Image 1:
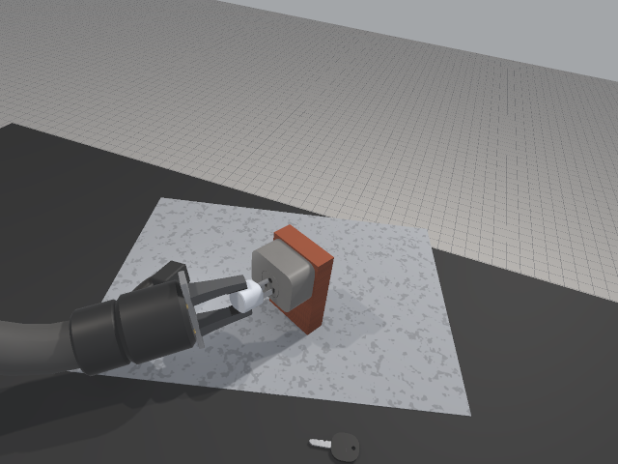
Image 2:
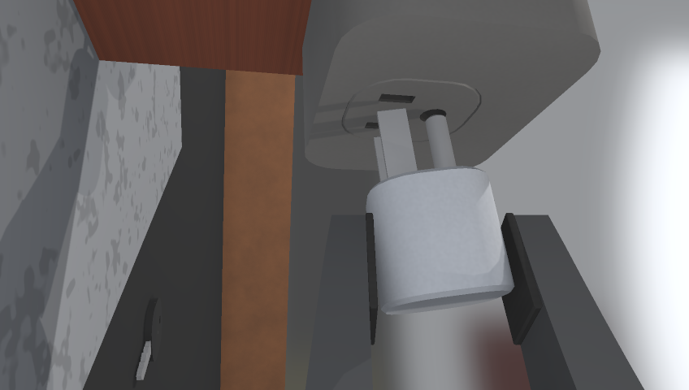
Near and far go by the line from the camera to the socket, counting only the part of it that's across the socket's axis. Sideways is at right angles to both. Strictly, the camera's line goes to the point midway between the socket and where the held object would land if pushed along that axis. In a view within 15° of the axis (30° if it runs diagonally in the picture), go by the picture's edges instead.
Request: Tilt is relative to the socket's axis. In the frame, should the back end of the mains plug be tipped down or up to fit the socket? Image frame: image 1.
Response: down
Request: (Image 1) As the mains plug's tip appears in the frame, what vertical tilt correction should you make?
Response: Tip tilted up
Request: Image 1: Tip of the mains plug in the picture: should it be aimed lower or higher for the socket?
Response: higher
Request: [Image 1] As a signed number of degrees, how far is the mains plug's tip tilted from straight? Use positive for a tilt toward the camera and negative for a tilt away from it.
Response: -3°
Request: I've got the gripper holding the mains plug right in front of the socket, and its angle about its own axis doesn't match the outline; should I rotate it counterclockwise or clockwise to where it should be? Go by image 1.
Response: Rotate it 12° clockwise.
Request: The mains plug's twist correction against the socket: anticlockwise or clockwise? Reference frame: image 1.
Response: The twist correction is clockwise.
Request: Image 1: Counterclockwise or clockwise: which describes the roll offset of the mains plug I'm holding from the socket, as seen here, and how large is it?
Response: Counterclockwise, 12°.
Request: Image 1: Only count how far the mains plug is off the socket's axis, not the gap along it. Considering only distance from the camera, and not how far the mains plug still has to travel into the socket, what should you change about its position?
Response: Move it closer to the camera
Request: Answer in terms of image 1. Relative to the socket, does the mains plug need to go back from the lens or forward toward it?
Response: Forward toward the lens, 1 mm.
